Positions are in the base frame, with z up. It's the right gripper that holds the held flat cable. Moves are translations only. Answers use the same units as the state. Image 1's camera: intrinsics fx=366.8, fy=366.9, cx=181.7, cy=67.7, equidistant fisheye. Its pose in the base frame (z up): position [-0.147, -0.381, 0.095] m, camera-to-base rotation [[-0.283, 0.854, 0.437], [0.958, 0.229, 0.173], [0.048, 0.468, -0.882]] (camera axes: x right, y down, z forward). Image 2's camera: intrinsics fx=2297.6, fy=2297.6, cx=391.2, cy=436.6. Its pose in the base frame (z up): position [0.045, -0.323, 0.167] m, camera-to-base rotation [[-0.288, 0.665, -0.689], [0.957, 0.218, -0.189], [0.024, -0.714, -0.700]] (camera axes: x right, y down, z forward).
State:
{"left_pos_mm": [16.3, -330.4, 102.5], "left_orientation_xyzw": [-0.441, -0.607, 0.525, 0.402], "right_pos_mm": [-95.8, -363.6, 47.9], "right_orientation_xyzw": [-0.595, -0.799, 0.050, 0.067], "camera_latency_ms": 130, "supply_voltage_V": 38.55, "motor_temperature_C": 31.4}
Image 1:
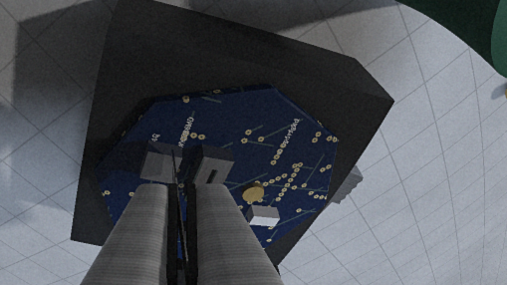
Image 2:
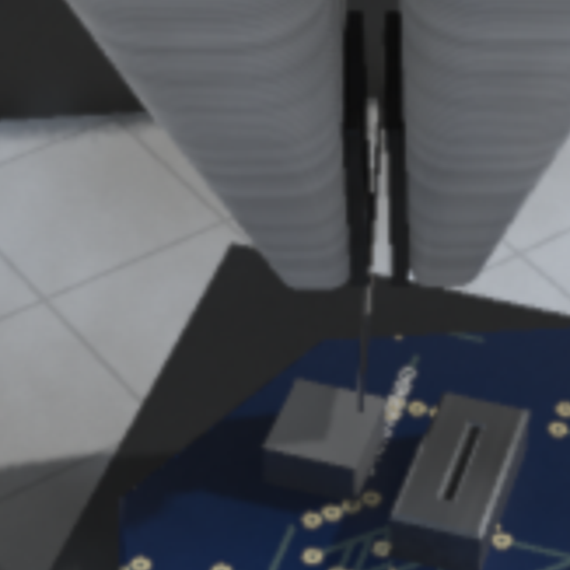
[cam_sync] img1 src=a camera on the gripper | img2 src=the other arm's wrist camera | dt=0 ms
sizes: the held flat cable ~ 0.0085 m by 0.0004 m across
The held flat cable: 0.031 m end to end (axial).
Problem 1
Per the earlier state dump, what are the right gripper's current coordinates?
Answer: [-95.8, -363.6, 47.9]

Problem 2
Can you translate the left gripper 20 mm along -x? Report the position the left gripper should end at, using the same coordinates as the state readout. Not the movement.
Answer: [-3.7, -330.4, 102.5]
